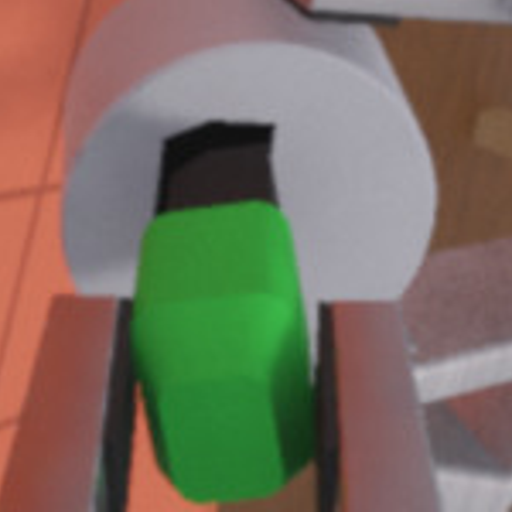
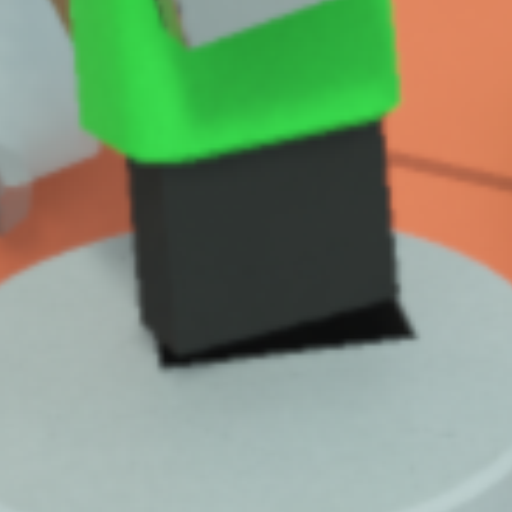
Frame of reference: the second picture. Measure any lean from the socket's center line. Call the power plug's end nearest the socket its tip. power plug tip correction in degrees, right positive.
-3

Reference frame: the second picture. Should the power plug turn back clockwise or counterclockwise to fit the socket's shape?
clockwise

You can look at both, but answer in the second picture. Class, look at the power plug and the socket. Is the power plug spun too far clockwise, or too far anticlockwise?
anticlockwise

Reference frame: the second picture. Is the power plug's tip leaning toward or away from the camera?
It's leaning toward the camera.

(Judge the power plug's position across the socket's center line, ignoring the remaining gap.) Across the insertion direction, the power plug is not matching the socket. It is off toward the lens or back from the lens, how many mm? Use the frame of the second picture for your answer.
Toward the lens, 2 mm.

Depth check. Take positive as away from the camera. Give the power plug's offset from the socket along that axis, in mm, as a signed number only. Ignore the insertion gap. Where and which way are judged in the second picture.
-2

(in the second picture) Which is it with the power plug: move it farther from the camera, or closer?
Move it farther from the camera, 2 mm.

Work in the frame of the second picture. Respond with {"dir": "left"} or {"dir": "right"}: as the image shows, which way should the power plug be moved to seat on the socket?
{"dir": "right"}

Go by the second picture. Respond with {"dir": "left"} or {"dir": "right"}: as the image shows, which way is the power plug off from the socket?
{"dir": "left"}

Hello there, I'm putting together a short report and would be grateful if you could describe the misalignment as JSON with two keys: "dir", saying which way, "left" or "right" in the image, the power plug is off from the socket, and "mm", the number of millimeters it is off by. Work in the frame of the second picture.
{"dir": "left", "mm": 1}
